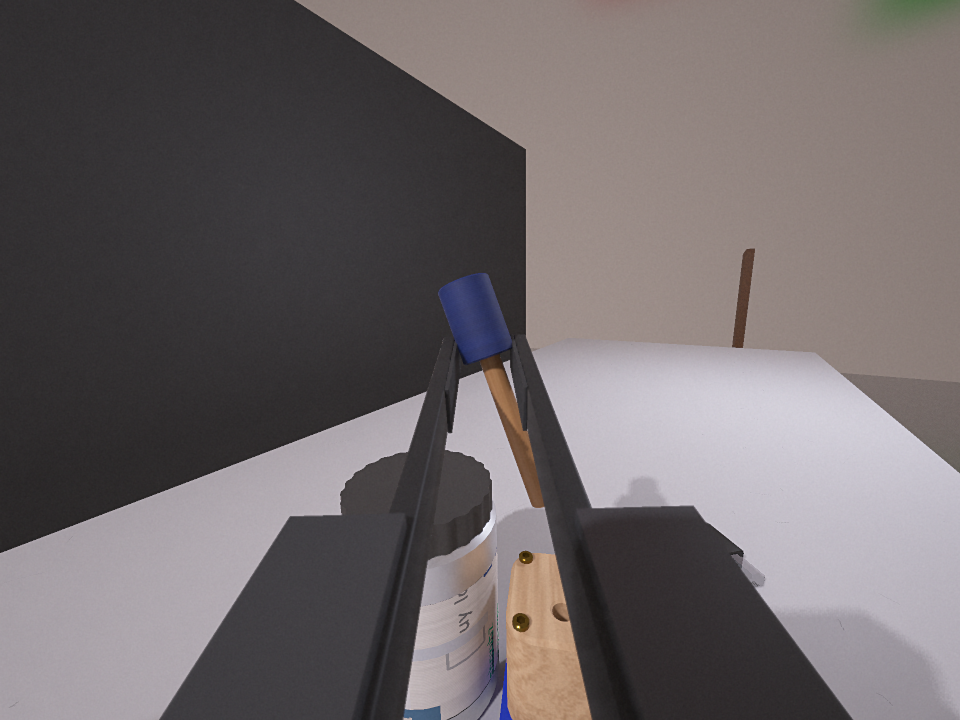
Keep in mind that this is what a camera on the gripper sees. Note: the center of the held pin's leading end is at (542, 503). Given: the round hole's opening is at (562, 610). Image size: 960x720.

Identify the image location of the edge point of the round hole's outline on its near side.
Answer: (562, 619)
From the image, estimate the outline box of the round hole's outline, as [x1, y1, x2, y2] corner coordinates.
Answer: [552, 601, 573, 619]
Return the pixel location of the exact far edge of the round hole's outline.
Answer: (562, 601)
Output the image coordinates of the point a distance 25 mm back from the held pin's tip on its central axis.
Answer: (515, 428)
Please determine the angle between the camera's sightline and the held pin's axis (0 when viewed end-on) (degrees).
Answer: 66
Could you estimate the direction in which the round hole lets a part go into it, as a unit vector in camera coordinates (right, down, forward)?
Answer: [0.03, 0.98, 0.20]
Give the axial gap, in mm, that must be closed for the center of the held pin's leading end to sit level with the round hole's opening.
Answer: 43.0 mm
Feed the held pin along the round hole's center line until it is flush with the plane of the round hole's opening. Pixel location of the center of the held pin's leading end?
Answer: (541, 618)
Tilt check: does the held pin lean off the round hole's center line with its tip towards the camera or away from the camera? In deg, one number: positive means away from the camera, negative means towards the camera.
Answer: -7
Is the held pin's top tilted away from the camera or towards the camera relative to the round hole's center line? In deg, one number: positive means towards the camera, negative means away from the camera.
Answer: -7
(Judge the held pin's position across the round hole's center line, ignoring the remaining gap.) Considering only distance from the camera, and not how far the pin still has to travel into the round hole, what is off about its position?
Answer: It is too close to the camera
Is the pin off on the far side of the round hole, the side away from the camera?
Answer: No
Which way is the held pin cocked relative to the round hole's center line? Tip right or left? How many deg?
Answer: 20 deg right
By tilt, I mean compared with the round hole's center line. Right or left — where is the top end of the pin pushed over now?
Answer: It is pushed over to the left.
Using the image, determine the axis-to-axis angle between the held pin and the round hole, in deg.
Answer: 21
